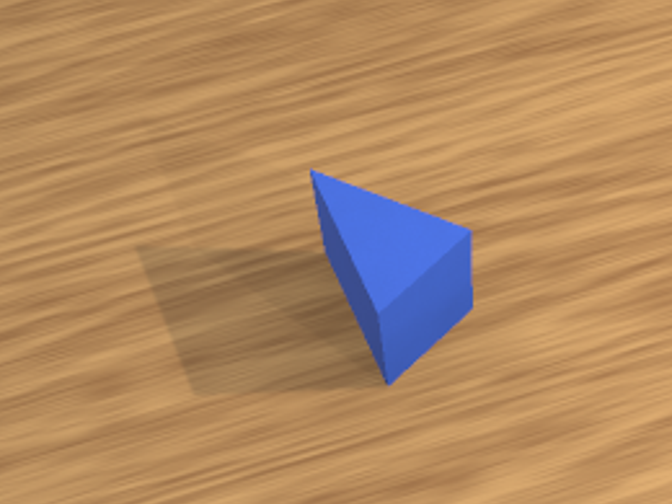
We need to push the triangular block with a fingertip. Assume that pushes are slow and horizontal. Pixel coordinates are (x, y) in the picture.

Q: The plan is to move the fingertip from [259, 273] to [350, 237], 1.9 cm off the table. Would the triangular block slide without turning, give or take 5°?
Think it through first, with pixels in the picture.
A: In the picture, it goes mostly right.
The center of mass is at [390, 277]. Projected to the push's height, it's at [391, 282].
The push's line passes above the center of mass.
Pushing right, above the center of mass, turns it clockwise.
Answer: No.
